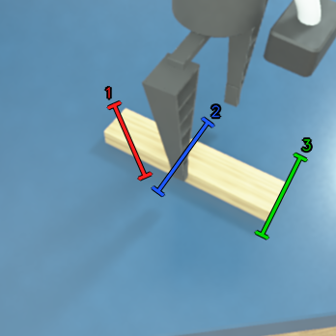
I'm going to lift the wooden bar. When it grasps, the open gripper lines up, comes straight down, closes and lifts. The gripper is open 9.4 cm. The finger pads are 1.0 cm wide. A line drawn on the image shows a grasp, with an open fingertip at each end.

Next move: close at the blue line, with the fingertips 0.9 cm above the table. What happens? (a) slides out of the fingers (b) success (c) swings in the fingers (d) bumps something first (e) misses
b
